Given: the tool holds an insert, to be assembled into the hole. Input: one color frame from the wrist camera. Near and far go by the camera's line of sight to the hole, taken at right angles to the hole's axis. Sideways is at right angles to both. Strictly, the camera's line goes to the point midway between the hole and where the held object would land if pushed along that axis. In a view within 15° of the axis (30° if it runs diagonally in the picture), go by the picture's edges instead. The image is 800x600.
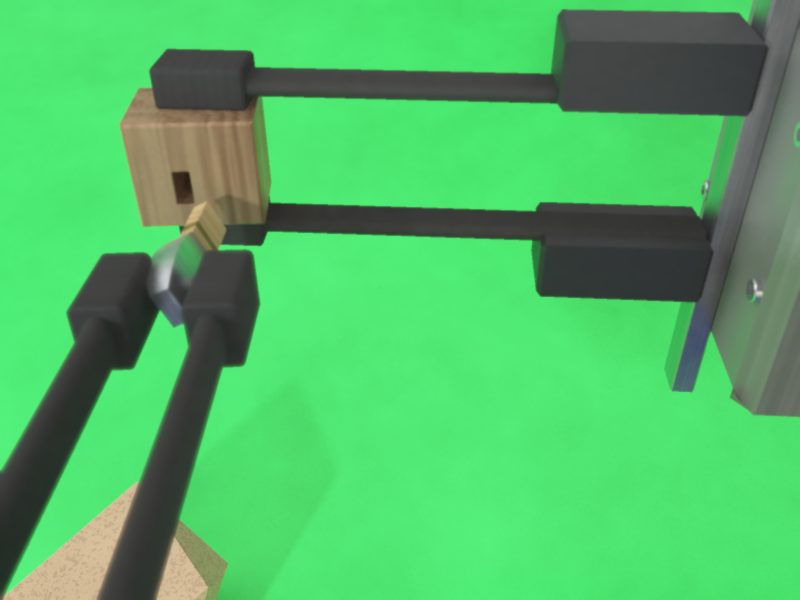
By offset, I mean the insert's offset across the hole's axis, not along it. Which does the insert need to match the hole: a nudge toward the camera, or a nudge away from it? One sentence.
It needs a nudge toward the camera.
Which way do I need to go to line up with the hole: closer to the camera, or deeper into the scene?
Closer to the camera.
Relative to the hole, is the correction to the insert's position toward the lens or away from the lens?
Toward the lens
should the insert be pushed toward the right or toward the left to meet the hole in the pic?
toward the left
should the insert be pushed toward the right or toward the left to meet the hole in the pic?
toward the left
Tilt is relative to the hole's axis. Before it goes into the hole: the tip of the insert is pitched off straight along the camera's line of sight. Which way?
Away from the lens
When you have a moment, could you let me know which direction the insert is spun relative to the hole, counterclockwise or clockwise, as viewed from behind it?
Counterclockwise
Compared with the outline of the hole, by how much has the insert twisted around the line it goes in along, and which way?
Anticlockwise, 25°.
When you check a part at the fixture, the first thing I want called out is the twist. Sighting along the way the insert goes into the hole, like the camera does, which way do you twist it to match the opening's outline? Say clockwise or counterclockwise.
clockwise
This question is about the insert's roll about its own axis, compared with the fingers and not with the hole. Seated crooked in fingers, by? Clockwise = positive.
-24°
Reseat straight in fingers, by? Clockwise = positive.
+24°
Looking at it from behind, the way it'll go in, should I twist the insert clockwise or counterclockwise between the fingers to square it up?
clockwise
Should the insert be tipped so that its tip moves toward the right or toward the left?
Its tip should move toward the left.
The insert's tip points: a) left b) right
b
